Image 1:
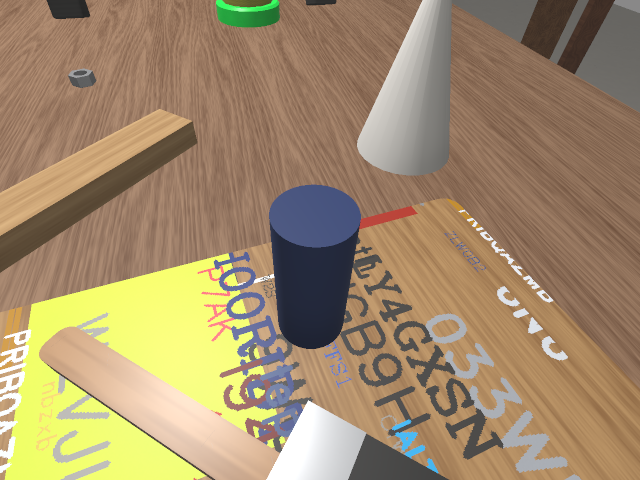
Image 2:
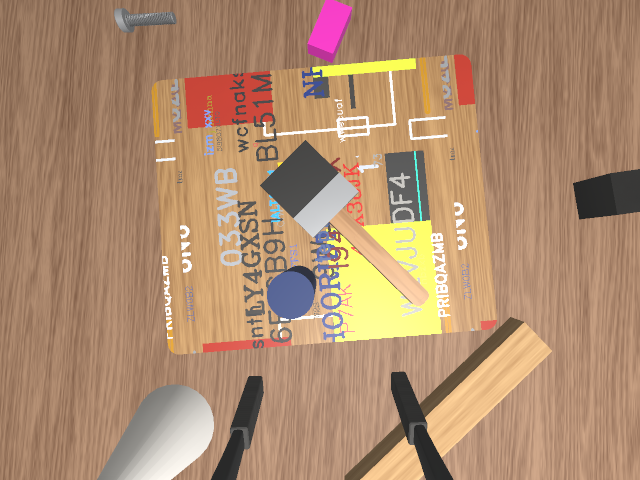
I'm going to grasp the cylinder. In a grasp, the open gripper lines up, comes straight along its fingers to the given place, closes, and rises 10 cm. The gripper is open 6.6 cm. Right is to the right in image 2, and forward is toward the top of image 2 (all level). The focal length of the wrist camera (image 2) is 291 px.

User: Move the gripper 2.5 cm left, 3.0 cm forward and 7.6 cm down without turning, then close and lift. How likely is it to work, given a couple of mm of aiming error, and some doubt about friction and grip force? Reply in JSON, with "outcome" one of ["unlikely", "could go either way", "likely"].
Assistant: {"outcome": "likely"}

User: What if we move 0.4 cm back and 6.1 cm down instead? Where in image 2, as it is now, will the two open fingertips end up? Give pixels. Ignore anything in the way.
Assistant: [280, 351] and [371, 348]

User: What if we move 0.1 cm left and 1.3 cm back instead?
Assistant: [260, 410] and [388, 406]

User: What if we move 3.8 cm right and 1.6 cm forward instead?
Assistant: [335, 353] and [463, 349]

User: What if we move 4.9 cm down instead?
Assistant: [277, 351] and [374, 348]

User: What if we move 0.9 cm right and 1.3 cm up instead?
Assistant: [276, 397] and [416, 393]

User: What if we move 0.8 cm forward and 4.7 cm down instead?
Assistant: [277, 340] and [374, 337]

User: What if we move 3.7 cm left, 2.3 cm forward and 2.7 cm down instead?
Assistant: [213, 325] and [320, 322]

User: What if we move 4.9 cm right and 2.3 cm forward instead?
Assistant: [357, 339] and [484, 335]
